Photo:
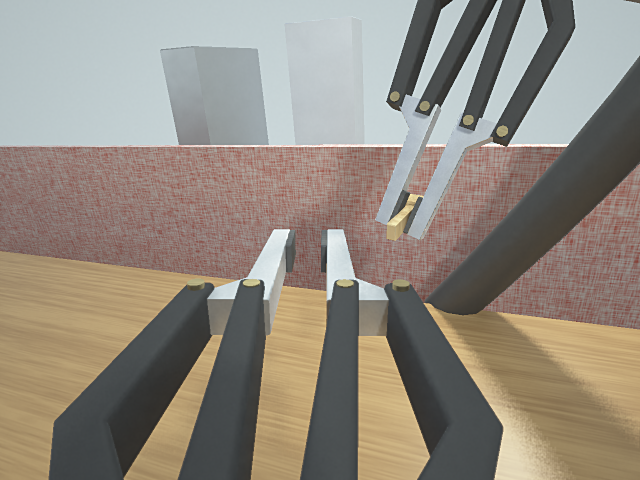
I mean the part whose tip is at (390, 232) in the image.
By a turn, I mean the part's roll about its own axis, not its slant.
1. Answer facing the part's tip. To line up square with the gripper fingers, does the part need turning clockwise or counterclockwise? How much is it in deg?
clockwise, 14°
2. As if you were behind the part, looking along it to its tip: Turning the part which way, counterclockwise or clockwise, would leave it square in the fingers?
counterclockwise
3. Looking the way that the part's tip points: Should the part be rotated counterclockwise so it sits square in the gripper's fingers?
yes
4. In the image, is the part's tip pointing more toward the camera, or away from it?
toward
